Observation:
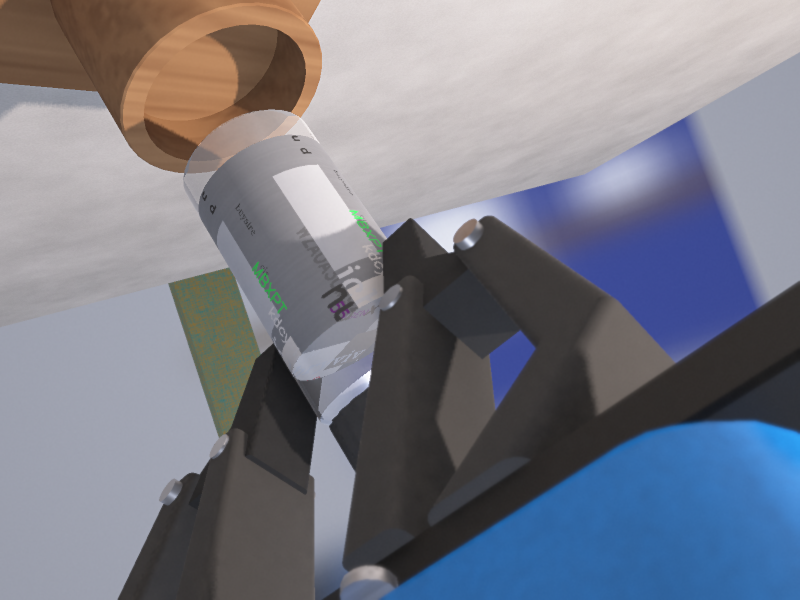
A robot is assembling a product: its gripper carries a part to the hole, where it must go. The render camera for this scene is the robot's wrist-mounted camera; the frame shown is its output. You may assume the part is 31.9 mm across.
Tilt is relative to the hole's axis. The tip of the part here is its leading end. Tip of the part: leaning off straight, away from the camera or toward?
Away

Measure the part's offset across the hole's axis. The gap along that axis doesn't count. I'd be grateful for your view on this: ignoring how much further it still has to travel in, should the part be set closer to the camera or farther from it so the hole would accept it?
closer

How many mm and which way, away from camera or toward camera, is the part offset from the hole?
1 mm away from the camera.

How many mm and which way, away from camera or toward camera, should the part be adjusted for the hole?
1 mm toward the camera.

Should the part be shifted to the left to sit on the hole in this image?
No

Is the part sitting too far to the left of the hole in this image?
Yes

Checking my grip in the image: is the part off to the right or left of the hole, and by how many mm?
Left, 4 mm
